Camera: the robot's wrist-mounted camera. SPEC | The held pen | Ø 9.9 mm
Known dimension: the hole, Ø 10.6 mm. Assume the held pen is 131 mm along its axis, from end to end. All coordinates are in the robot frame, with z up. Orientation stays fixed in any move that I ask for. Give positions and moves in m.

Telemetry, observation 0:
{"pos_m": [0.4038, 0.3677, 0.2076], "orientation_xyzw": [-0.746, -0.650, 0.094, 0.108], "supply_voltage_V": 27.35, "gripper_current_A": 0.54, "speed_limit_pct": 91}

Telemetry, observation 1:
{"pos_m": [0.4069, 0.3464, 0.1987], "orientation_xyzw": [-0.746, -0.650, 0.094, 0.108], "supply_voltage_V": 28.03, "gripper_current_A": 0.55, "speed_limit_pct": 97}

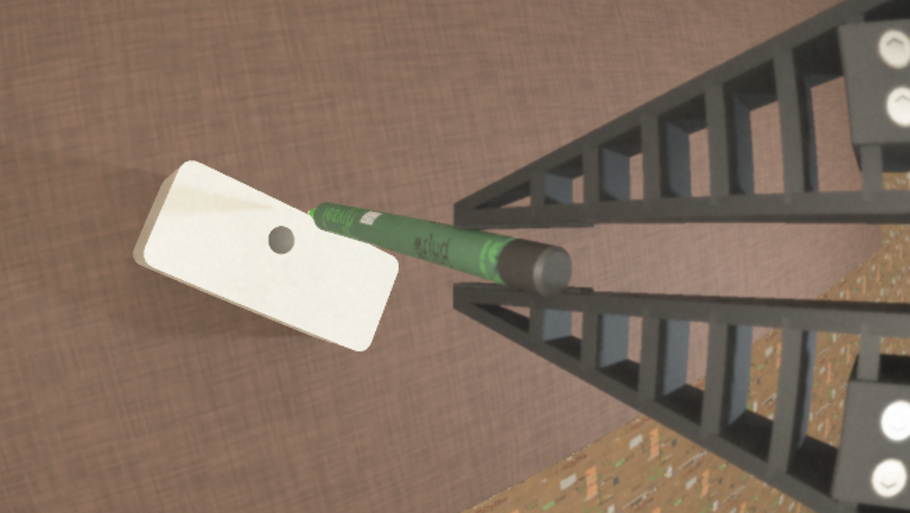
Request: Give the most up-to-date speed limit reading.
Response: 97%
